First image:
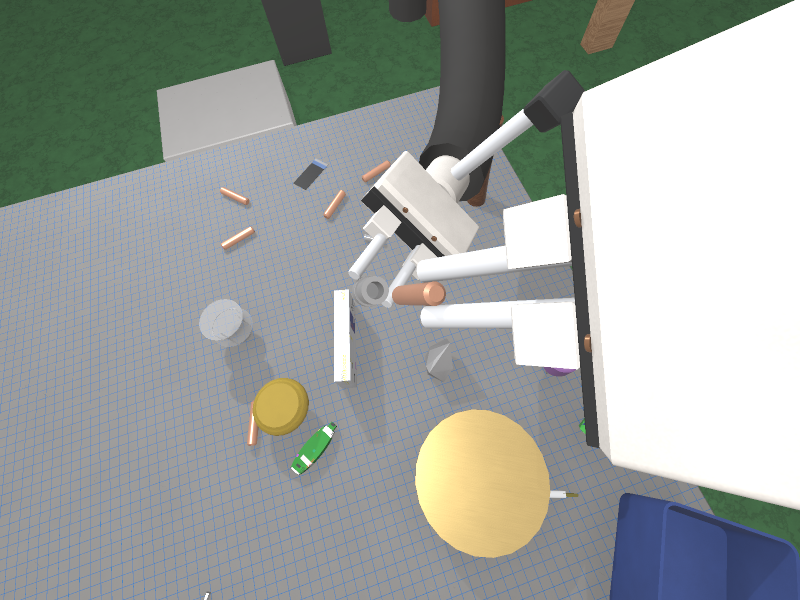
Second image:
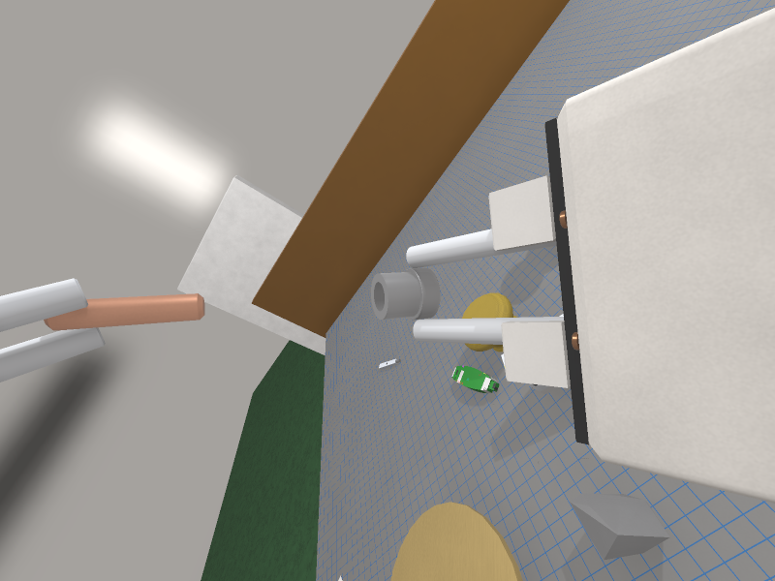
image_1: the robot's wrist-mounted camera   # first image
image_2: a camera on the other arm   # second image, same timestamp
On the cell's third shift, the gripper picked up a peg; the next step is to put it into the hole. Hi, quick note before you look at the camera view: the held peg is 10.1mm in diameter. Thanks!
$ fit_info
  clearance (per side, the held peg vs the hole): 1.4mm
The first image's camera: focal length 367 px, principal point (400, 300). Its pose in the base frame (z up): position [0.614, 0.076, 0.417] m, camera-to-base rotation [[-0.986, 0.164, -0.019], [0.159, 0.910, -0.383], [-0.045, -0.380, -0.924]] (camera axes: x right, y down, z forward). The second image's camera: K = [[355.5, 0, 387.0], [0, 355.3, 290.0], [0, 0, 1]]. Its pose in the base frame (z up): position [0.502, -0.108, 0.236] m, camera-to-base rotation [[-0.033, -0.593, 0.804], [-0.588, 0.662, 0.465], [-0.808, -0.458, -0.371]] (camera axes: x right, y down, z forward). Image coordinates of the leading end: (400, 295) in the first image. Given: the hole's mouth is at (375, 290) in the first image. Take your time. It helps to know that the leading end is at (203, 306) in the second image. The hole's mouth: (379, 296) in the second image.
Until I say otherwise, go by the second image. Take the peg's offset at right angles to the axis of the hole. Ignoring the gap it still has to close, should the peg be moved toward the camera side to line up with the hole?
Yes

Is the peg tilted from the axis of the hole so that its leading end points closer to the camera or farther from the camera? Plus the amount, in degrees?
1° closer

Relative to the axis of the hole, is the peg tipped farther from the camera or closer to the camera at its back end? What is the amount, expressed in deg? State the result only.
1° farther

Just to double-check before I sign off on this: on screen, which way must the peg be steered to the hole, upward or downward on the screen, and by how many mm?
Downward, 1 mm

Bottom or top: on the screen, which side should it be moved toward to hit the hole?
bottom
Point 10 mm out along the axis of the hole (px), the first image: (379, 289)
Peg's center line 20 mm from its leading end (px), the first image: (413, 294)
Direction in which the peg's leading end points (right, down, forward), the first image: [-0.32, 0.00, 0.95]
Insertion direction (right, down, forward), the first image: [-0.34, 0.01, 0.94]
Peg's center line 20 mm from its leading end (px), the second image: (141, 310)
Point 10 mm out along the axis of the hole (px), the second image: (357, 298)
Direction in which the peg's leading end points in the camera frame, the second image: [0.93, -0.05, 0.37]
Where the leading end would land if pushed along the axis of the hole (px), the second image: (372, 294)
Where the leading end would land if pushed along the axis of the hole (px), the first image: (366, 297)

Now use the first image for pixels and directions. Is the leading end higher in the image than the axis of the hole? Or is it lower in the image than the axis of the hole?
Lower

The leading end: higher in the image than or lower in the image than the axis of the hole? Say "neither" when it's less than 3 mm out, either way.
Lower
